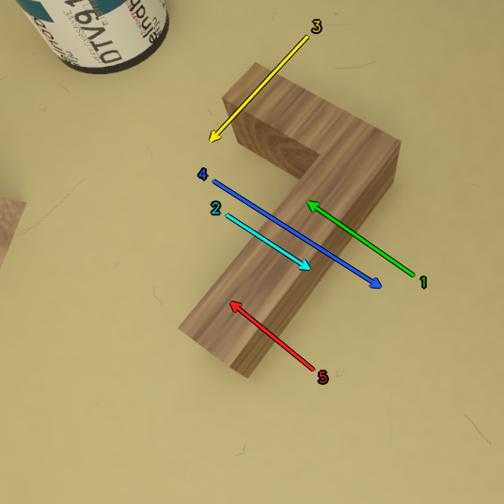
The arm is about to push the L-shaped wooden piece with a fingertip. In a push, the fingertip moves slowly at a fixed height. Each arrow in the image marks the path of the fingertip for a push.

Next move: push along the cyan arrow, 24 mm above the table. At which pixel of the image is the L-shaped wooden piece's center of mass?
(297, 205)

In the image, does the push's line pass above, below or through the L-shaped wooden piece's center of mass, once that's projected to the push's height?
Below it

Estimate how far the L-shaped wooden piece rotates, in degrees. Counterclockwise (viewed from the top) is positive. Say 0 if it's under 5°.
32
